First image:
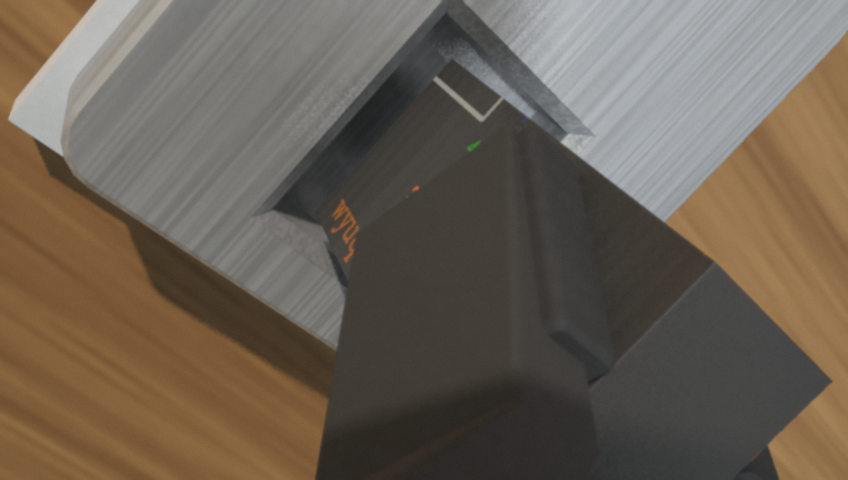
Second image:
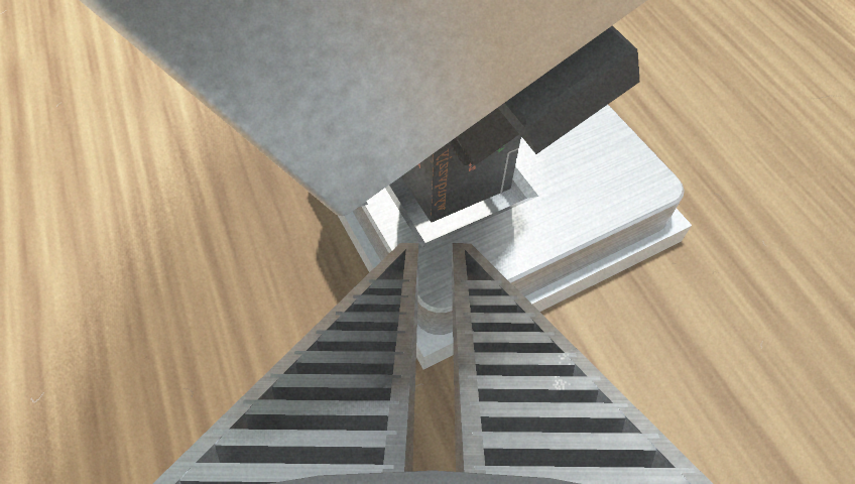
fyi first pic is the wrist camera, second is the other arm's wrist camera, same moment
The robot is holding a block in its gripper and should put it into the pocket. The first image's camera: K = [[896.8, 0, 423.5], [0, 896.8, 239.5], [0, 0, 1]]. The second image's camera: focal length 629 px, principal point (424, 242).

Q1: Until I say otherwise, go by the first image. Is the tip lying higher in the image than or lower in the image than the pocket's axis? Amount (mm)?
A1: 0 mm

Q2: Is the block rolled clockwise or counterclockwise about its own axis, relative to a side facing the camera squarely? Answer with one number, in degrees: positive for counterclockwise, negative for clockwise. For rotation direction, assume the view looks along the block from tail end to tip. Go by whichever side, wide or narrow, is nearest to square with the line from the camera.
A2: 9
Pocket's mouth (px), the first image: (430, 176)
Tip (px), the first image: (430, 176)
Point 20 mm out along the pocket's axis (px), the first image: (490, 249)
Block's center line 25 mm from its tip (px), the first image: (509, 272)
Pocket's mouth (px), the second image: (456, 183)
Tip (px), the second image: (456, 183)
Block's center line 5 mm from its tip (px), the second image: (457, 171)
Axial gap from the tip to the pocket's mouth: 0 mm
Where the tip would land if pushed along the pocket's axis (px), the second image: (455, 183)
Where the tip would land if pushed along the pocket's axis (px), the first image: (429, 176)

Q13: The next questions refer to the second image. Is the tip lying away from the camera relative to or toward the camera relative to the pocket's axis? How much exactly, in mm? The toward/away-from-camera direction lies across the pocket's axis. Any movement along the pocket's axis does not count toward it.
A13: 0 mm
